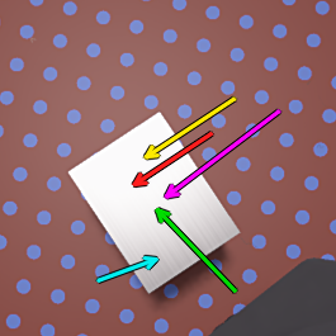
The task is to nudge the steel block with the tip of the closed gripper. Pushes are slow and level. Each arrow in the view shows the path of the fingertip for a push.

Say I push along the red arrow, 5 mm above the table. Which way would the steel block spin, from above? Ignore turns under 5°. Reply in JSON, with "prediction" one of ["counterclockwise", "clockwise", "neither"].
{"prediction": "counterclockwise"}
